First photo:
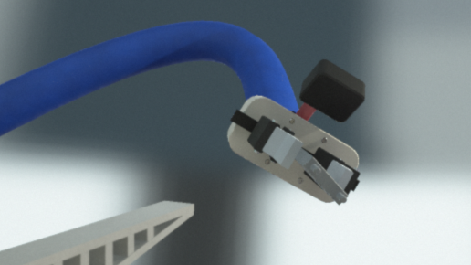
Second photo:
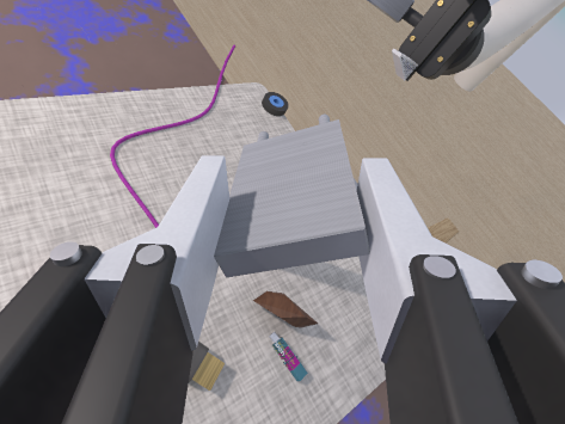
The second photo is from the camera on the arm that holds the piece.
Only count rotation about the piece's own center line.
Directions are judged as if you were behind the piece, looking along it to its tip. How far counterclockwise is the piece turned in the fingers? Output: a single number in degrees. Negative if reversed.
+17
